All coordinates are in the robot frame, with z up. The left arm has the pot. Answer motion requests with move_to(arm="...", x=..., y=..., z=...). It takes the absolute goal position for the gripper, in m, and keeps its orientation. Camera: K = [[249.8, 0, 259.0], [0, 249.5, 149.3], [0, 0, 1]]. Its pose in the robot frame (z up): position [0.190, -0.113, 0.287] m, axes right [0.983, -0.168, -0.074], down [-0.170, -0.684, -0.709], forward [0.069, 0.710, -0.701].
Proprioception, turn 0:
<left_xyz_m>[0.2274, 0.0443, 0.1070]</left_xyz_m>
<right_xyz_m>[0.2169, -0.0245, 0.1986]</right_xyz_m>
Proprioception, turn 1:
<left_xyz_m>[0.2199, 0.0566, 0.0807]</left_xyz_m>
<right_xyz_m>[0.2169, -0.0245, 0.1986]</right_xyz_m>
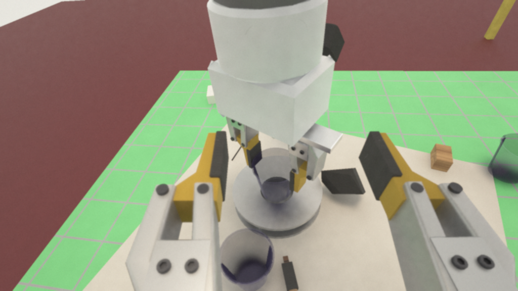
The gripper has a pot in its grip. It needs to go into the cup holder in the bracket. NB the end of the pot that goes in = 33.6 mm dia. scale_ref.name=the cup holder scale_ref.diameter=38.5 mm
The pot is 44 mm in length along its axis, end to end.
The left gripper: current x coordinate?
0.2199
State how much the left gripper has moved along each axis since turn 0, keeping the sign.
[-0.0075, 0.0123, -0.0263]
